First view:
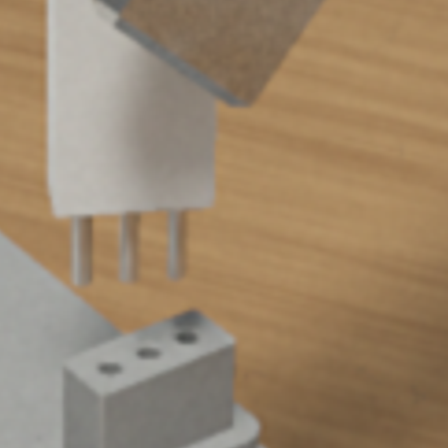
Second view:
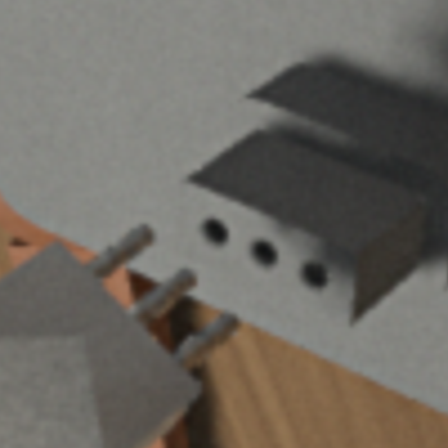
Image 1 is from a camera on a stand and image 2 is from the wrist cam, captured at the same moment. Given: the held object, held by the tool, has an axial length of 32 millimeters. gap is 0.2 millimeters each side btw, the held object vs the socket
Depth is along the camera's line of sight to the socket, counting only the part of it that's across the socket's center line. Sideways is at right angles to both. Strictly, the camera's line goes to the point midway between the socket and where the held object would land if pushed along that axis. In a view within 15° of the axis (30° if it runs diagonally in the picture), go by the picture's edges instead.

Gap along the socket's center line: 6 mm
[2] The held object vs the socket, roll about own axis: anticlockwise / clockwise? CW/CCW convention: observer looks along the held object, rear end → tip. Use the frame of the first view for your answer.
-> Clockwise
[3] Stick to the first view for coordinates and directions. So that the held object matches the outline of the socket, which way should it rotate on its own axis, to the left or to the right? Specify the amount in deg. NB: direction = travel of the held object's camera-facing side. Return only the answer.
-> Right, 28 deg
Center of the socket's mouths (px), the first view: [149, 351]
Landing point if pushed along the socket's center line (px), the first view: [128, 349]
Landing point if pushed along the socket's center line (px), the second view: [249, 232]
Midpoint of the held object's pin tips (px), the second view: [188, 278]
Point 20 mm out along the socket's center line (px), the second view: [55, 414]
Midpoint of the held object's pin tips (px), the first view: [129, 278]
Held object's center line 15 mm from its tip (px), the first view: [131, 99]
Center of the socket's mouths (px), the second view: [263, 254]
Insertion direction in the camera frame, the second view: [0.63, -0.39, 0.67]
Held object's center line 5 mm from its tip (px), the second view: [136, 317]
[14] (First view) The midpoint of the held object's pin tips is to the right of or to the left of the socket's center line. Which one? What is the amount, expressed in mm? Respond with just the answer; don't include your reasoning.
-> Left, 2 mm
